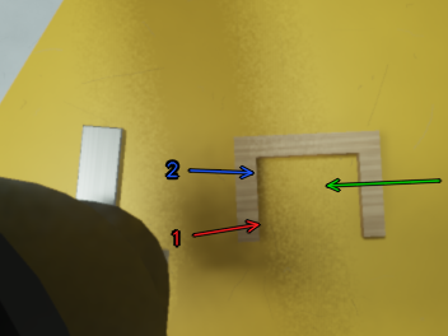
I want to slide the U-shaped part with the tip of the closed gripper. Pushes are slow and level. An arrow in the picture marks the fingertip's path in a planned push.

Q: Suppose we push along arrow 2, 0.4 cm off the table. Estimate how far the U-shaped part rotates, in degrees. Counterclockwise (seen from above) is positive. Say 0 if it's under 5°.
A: 0
